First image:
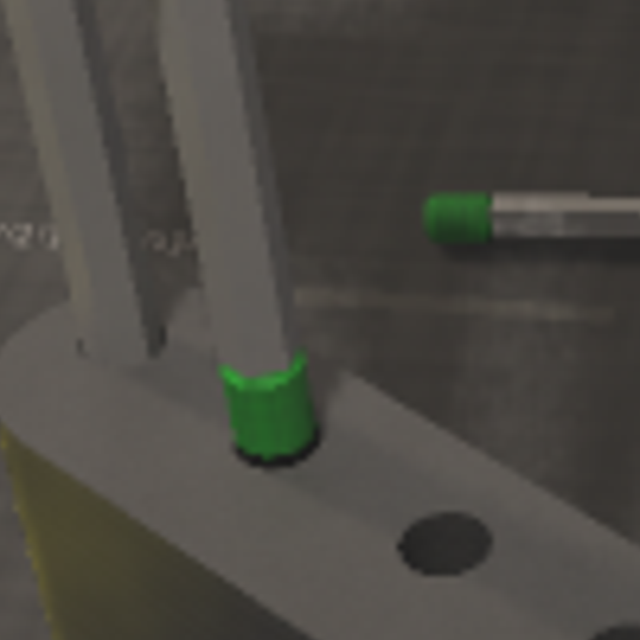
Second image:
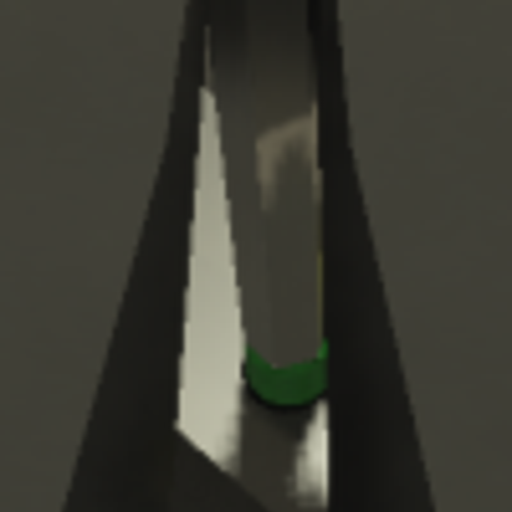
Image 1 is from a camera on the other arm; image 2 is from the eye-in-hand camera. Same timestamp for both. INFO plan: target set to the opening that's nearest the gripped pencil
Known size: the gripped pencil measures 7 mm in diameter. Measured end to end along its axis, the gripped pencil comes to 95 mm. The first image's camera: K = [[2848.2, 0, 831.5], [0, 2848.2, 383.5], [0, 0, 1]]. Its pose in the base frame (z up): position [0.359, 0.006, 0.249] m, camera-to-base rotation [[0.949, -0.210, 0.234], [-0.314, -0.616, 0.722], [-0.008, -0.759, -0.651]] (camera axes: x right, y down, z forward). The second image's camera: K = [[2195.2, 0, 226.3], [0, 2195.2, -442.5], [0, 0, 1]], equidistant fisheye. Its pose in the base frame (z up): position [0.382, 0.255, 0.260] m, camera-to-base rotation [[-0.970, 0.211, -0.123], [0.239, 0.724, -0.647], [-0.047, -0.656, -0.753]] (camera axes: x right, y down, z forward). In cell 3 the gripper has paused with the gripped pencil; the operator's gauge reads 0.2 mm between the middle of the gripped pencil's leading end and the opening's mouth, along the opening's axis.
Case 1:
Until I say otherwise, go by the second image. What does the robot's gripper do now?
It's lined up and straight, so guide it straight in.

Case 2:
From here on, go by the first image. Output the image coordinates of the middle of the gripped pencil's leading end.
(276, 437)

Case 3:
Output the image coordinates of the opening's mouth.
(277, 438)

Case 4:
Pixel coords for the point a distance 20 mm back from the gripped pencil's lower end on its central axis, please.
(242, 251)

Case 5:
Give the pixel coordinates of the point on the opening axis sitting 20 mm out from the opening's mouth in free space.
(244, 254)

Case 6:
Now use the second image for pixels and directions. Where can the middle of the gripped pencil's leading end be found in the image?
(289, 369)

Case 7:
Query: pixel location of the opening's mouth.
(287, 370)

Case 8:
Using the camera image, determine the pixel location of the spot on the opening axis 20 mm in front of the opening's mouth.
(281, 279)

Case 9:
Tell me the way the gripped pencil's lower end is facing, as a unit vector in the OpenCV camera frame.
[0.05, 0.65, 0.76]

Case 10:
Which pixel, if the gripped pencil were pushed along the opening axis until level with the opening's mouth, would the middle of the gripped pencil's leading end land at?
(289, 370)

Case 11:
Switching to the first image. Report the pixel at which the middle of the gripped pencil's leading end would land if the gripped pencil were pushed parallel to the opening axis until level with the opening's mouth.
(276, 438)
